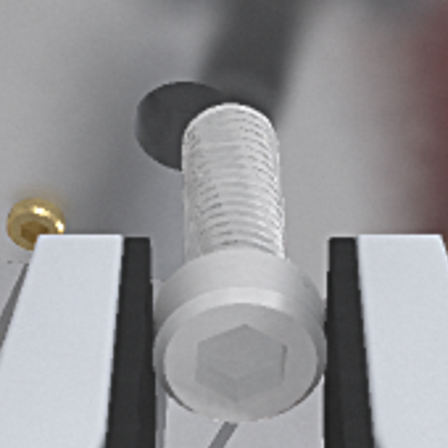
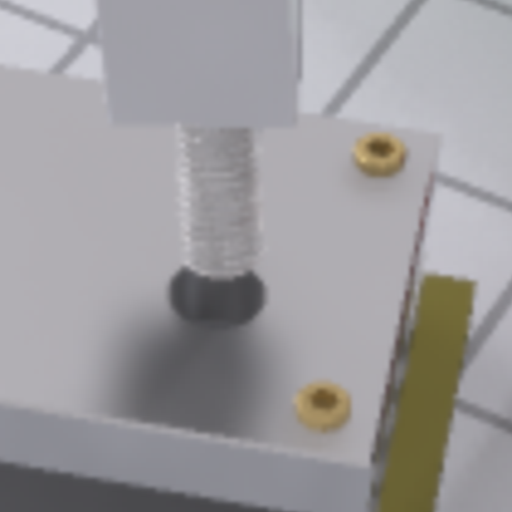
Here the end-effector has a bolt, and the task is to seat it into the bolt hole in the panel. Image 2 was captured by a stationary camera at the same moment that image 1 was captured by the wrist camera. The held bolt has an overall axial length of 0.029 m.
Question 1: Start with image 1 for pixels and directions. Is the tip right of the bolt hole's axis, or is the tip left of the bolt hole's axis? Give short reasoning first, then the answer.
Tip at [229, 142], bolt hole at [188, 127]
Gap along the axis ≈ 1.6 mm
Pushed straight in, it lands at [231, 130]
Its miss has a component of 42.7 px right
Scale that way ≈ 12.07 px/mm
Offset = 42.7 / 12.07 = 3.5 mm
Answer: Right
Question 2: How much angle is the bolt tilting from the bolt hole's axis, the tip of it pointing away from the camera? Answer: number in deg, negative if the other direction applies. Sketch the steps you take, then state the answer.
If it were straight, the bolt would be seen about 38° from end-on
It's seen about 33° from end-on
Its back end leans 38 - 33 = 5° closer to the camera, so its tip points farther from the camera
Answer: 5
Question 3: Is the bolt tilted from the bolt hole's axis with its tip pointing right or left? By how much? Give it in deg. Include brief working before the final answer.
Tip at [229, 142]
20 mm back along its center line: [237, 290]
If it were straight, that would be at [207, 306]
The difference has a component of 26.9 px right
At about 13.48 px/mm, that's 26.9 / 13.48 = 2.0 mm
Its back end leans asin(2.0 / 20) = 6° that way, so its tip points left
Answer: Left, 6°
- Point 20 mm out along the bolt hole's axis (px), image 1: [161, 287]
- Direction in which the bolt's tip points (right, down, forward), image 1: [-0.03, -0.64, 0.77]
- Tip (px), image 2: [222, 254]
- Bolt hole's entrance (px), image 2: [217, 293]
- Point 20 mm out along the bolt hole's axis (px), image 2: [228, 133]
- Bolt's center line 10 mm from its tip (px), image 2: [220, 167]
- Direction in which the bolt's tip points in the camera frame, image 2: [0.05, 0.76, 0.65]
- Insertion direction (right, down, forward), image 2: [-0.01, 0.67, 0.74]
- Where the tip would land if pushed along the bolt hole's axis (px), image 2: [221, 267]
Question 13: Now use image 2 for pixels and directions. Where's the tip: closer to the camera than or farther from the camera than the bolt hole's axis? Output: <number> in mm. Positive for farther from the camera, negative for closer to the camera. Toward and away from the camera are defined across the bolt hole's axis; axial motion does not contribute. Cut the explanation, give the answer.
3.5
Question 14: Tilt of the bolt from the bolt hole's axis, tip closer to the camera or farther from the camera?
Closer
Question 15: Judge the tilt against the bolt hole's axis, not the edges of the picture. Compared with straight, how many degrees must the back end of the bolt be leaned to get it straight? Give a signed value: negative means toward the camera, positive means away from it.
-7°
